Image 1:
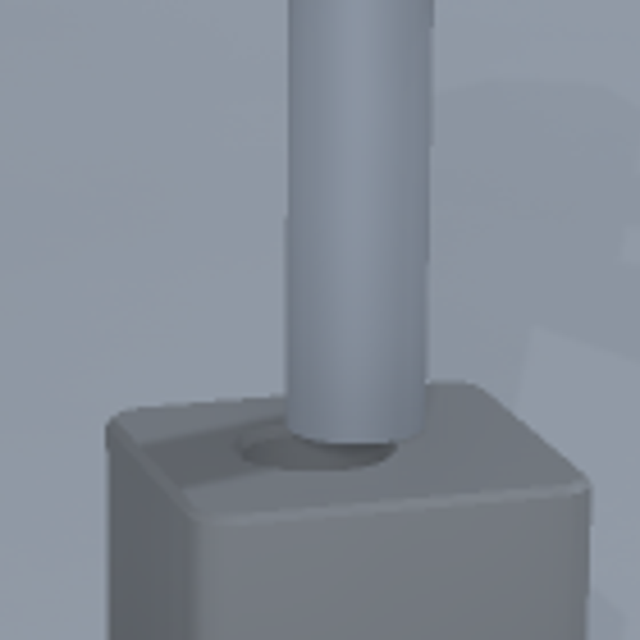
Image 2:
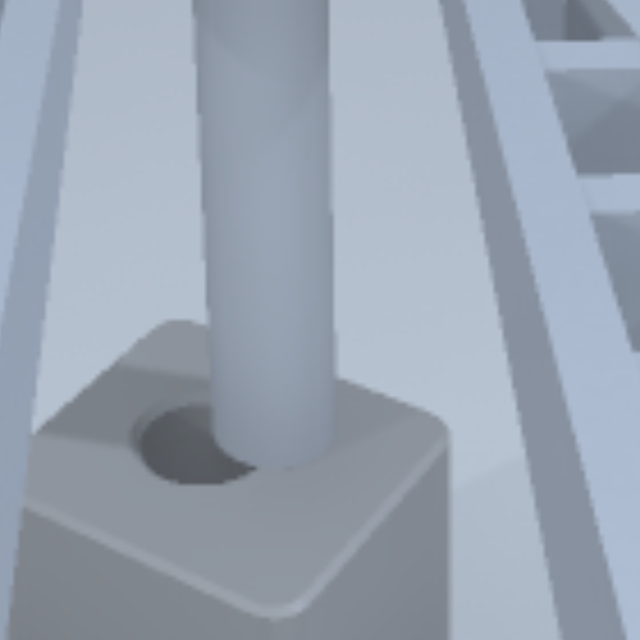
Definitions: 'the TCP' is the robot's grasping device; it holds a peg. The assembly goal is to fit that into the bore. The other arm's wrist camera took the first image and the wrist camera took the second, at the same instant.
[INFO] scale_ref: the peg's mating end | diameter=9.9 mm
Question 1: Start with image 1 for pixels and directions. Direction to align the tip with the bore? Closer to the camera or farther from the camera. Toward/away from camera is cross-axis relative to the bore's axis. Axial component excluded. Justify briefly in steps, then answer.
Image 1: tip at (355, 423), bore at (313, 446)
Image 2: tip at (274, 427), bore at (202, 437)
Let g be the gap along the axis, d the offset away from image 1's camera, and s the offset to the right in image 1
s ≈ 2.9 mm
In image 1 it looks 1.7 mm out along the axis: 0.95 g + 0.3 d = 1.7
In image 2 it looks 5.8 mm across the axis (right is positive): 0.81 d + 0.59 s = 5.8
Solving: g = 0.2 mm, d = 5.0 mm
Answer: Closer
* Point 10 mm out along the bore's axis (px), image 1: (315, 308)
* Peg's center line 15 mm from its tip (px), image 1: (358, 217)
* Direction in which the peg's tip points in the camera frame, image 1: [0.01, 0.93, 0.36]
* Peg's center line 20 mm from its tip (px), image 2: (267, 213)
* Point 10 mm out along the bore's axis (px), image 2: (197, 332)
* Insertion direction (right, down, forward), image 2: [0.06, 0.92, 0.38]
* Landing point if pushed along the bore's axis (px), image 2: (274, 428)
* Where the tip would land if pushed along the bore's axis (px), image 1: (355, 425)
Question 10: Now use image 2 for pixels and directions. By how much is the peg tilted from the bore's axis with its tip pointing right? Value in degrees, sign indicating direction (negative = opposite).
0
